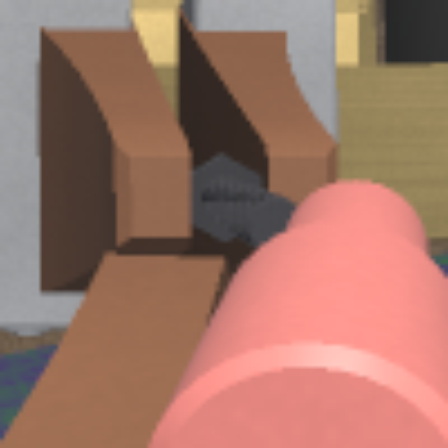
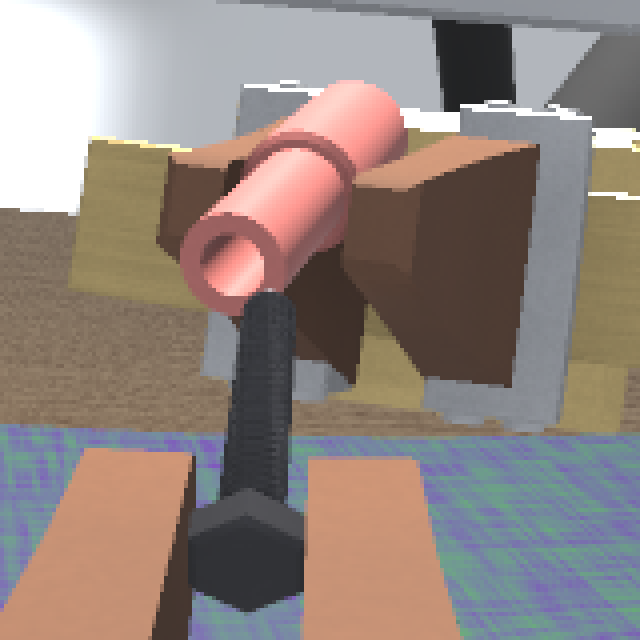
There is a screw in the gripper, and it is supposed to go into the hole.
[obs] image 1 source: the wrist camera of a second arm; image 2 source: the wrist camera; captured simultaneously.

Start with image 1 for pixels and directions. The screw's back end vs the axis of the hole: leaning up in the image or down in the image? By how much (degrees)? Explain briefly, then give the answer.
Tip at (277, 227)
20 mm back along its center line: (234, 204)
If it were straight, that would be at (300, 175)
The difference has a component of 28.3 px down in the image
At about 12.56 px/mm, that's 28.3 / 12.56 = 2.3 mm
Its back end leans asin(2.3 / 20) = 7° that way, so its tip points up in the image
Answer: 7 deg down
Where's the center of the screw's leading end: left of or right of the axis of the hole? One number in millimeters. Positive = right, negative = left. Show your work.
Tip at (277, 227), hole at (355, 250)
Gap along the axis ≈ 7.5 mm
Pushed straight in, it lands at (266, 252)
Its miss has a component of 88.8 px left
Scale that way ≈ 16.8 px/mm
Offset = 88.8 / 16.8 = 5.3 mm
Answer: -5.3
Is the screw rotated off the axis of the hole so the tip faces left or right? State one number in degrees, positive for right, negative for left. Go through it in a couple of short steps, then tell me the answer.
Tip at (277, 227)
20 mm back along its center line: (234, 204)
If it were straight, that would be at (300, 175)
The difference has a component of 64.9 px left
At about 12.85 px/mm, that's 64.9 / 12.85 = 5.1 mm
Its back end leans asin(5.1 / 20) = 15° that way, so its tip points right
Answer: +15
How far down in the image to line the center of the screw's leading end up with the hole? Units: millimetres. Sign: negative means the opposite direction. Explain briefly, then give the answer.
Tip at (277, 227), hole at (355, 250)
Gap along the axis ≈ 7.5 mm
Pushed straight in, it lands at (266, 252)
Its miss has a component of 3.0 px down in the image
Scale that way ≈ 16.16 px/mm
Offset = 3.0 / 16.16 = 0.2 mm
Answer: -0.2
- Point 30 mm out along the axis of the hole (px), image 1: (369, 168)
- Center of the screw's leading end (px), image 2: (269, 313)
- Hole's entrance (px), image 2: (232, 265)
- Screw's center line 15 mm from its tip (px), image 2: (258, 432)
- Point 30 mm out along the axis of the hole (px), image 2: (67, 437)
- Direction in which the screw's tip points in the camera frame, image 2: [0.03, -0.28, 0.96]
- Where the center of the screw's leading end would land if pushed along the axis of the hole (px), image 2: (298, 276)
